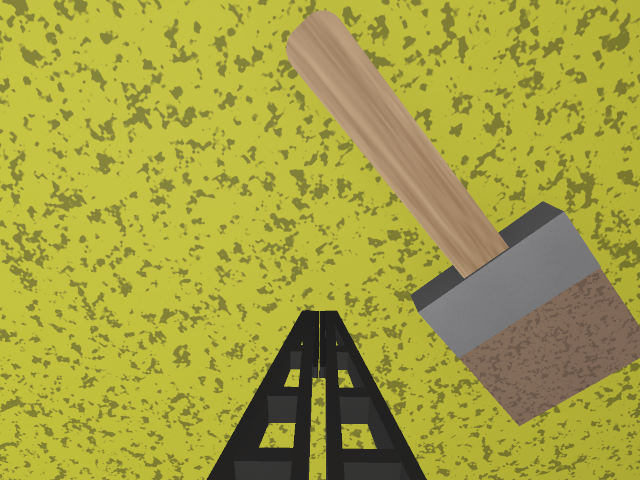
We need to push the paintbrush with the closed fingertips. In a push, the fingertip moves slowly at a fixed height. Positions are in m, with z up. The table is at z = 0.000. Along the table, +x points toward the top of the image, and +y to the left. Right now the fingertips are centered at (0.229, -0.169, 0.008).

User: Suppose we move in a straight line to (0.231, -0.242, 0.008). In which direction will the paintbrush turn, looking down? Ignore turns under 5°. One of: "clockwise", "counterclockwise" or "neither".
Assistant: counterclockwise

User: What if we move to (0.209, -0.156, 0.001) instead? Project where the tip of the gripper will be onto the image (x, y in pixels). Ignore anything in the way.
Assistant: (289, 349)

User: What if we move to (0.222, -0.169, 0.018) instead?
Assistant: (319, 347)

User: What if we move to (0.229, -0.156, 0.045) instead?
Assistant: (274, 383)
